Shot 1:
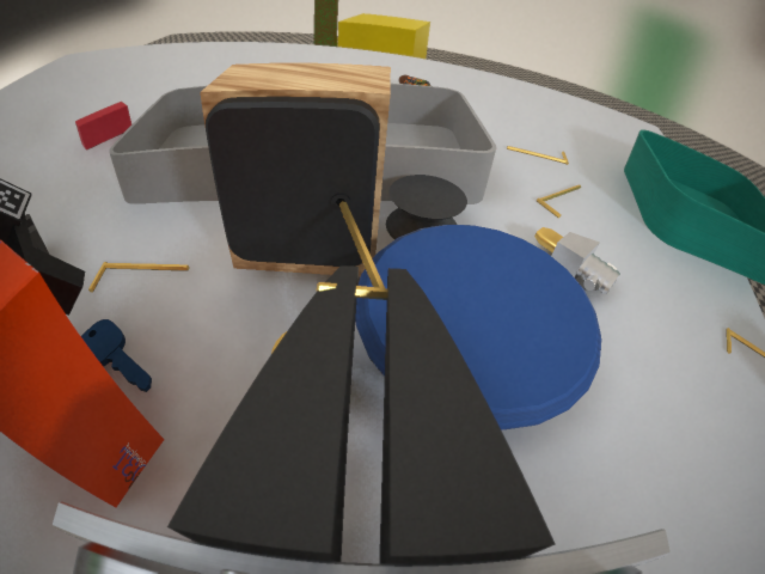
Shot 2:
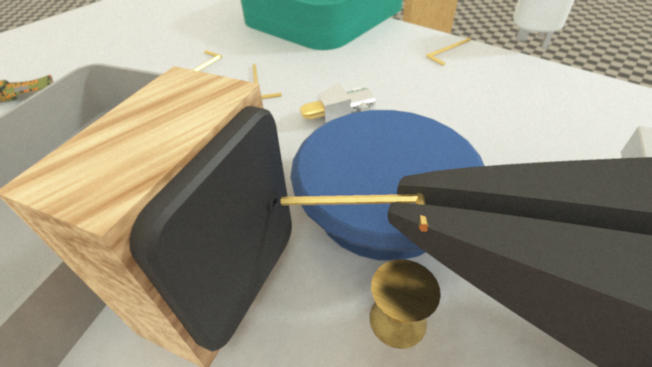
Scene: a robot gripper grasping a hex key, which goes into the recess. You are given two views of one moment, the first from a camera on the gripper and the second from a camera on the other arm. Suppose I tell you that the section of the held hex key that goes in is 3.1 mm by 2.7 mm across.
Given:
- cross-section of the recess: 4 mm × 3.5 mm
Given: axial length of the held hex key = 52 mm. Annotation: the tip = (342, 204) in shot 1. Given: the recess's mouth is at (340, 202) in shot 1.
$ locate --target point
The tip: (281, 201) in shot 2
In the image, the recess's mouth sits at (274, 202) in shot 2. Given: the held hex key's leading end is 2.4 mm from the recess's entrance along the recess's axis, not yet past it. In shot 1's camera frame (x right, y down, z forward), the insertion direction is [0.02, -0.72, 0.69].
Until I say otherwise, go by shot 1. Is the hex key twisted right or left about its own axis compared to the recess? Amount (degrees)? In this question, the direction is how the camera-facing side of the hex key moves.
Hard to tell from this view: probably between 9° left and 30° right. I'd look again from closer, or from another side.

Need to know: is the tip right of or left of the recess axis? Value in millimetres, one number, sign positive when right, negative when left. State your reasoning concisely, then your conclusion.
Tip at (342, 204), recess at (340, 202)
Gap along the axis ≈ 2.4 mm
Pushed straight in, it lands at (343, 201)
Its miss has a component of 2.5 px right
Scale that way ≈ 2.73 px/mm
Offset = 2.5 / 2.73 = 0.9 mm
So: +0.9

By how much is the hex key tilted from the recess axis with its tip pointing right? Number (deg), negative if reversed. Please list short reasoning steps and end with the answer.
Tip at (342, 204)
50 mm back along its center line: (381, 293)
If it were straight, that would be at (326, 311)
The difference has a component of 51.0 px right
At about 3.73 px/mm, that's 51.0 / 3.73 = 13.7 mm
Its tail end leans asin(13.7 / 50) = 16° that way, so its tip points left
So: -16

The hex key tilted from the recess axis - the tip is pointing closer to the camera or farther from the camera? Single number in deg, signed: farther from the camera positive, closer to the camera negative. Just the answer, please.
+9

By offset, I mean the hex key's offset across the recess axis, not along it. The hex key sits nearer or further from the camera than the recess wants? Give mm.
Nearer, 1.0 mm.

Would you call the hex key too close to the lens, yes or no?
Yes

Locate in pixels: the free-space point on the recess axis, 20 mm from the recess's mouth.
(334, 237)

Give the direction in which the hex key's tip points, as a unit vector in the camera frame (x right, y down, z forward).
[-0.28, -0.63, 0.73]

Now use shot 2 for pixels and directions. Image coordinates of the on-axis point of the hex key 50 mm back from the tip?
(419, 198)

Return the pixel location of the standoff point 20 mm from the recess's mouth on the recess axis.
(323, 218)

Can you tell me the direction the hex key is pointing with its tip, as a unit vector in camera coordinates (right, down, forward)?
[-0.98, 0.03, 0.18]

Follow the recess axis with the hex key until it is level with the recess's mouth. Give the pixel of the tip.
(275, 199)

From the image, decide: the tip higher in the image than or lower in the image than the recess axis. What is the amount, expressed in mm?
higher, 1.3 mm

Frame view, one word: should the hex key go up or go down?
down

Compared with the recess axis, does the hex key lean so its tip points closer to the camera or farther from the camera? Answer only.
closer

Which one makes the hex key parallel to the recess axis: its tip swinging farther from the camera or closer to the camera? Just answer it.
farther
